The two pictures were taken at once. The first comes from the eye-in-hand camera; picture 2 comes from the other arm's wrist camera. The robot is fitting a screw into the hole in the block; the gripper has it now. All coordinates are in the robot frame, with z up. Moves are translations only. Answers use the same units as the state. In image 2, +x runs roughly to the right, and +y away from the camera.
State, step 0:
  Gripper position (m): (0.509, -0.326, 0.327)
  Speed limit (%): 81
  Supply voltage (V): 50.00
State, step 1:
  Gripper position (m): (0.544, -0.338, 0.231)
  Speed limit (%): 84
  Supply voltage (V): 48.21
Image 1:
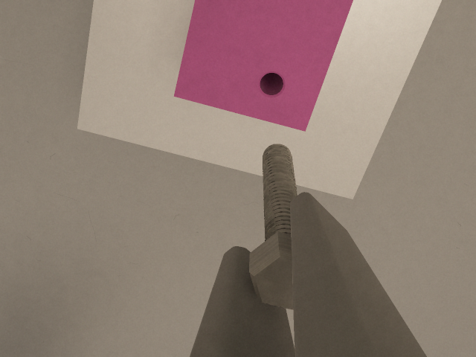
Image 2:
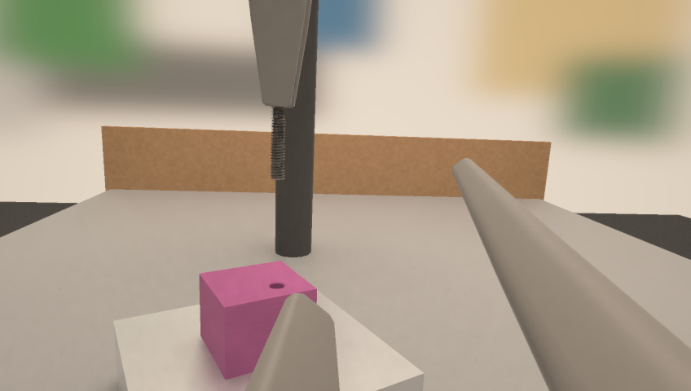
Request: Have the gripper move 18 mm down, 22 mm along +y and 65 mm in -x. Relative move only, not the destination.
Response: (-0.065, 0.022, -0.018)
